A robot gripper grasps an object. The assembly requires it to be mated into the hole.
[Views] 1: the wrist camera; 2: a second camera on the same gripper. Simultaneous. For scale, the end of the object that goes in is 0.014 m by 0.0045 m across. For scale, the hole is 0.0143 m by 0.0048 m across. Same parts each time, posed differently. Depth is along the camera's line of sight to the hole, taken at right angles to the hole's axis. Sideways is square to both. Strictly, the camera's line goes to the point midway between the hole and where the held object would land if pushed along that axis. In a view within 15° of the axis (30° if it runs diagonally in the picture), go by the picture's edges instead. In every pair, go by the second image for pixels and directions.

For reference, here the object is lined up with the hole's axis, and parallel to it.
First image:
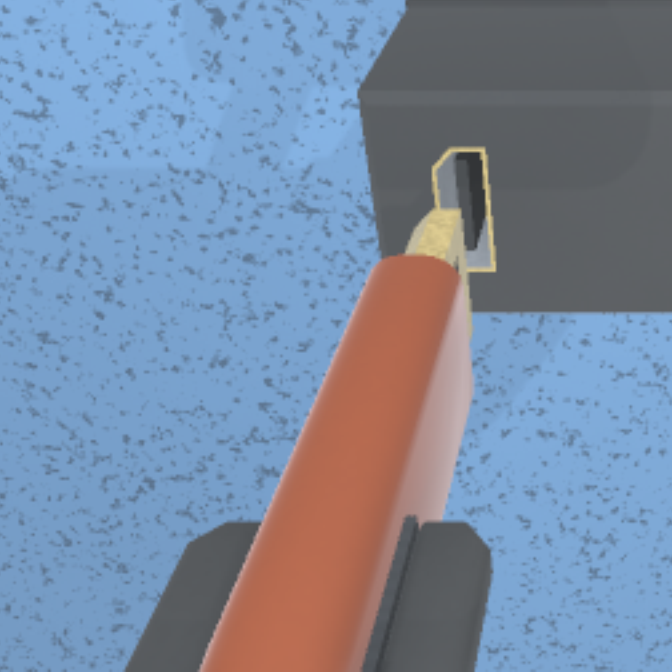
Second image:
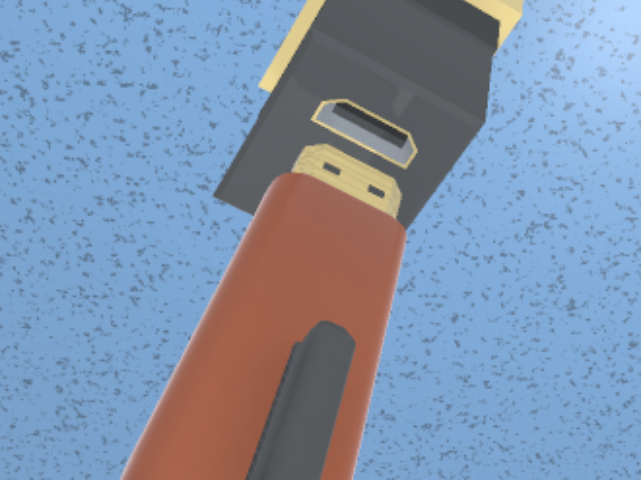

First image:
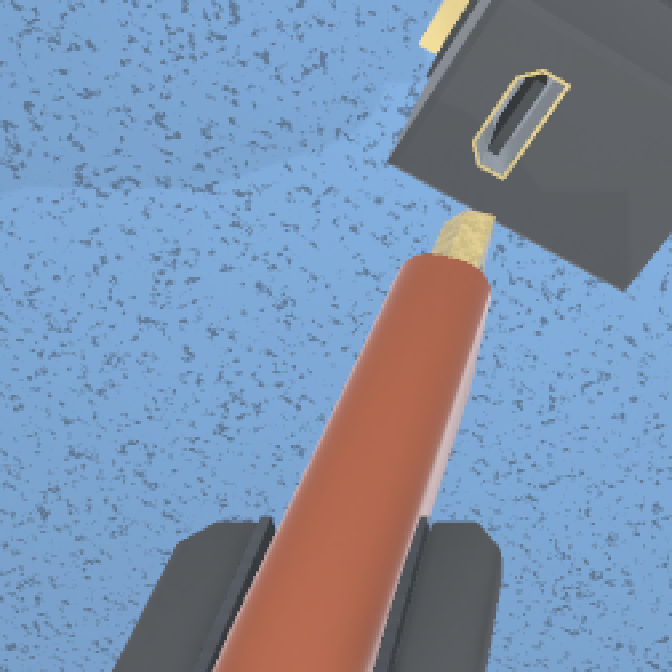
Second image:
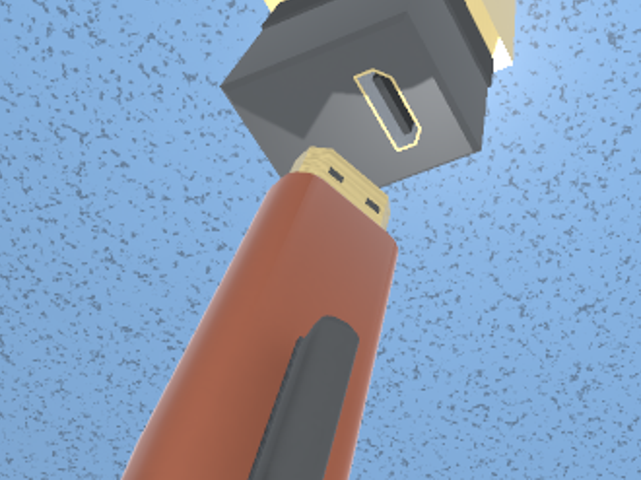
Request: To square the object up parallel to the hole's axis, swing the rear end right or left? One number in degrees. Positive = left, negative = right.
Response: 0

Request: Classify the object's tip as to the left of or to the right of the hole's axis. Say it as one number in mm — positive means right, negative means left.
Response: -2.3

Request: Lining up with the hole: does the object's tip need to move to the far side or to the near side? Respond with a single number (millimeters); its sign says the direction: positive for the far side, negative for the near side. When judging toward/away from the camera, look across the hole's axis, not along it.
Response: 2.3

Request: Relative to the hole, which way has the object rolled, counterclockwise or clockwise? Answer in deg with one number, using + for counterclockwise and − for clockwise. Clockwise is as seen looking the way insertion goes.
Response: 19
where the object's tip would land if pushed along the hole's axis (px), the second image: [381, 92]

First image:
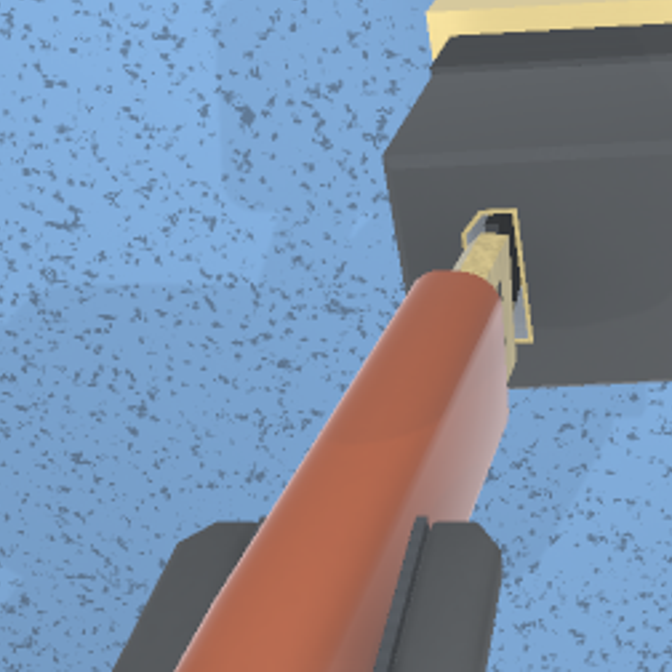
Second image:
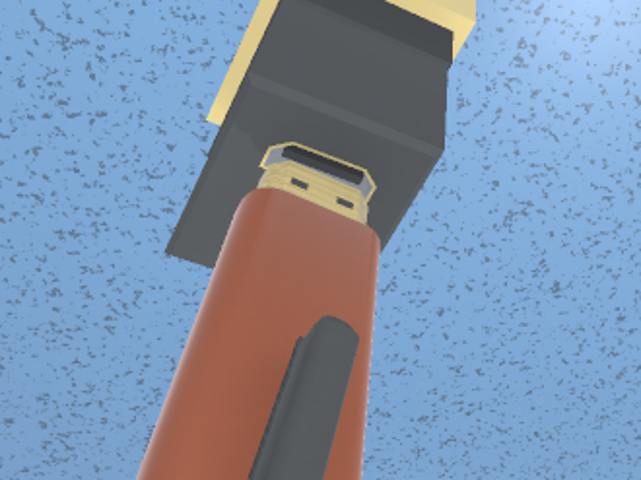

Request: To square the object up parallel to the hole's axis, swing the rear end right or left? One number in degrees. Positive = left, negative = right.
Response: 1

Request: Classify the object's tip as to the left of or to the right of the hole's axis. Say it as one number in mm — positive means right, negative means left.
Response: 0.1

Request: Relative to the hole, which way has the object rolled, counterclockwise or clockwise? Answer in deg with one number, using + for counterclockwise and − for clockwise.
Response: -4
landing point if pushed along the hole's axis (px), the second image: [322, 171]

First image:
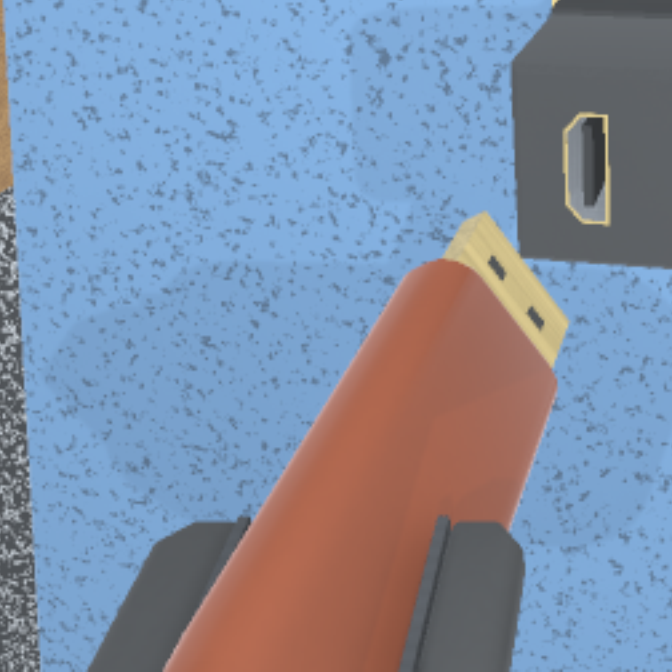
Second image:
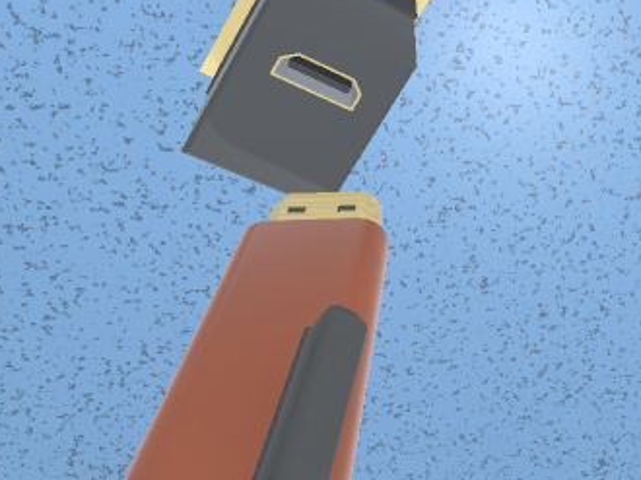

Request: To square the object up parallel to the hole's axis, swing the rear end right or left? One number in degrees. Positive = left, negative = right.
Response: -6

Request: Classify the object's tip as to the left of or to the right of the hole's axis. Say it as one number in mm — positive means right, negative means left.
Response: 4.3

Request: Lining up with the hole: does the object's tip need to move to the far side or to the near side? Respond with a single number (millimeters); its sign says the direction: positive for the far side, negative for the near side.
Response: -1.5

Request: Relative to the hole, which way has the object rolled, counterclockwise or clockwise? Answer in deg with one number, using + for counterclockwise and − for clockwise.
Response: 32
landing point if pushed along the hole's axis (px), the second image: [343, 90]
